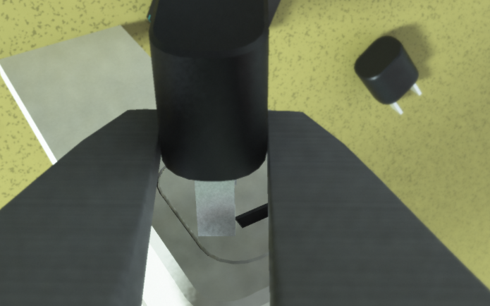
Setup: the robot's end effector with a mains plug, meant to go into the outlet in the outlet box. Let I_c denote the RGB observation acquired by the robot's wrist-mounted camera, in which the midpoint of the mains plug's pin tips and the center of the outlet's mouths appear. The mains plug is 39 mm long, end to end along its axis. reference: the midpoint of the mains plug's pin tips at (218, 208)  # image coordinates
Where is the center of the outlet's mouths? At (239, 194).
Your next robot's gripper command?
Roll the mains plug 31.3° counterclockwise, as seen from its tail end. Move the mains plug 4 mm right and 7 mm away from the camera. Then slide it straight in.
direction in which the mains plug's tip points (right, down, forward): [0.01, 0.79, 0.61]
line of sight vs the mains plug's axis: 45.5°
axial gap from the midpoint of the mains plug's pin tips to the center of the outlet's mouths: 3 mm
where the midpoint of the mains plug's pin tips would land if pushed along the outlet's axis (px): (219, 221)
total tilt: 0.6°
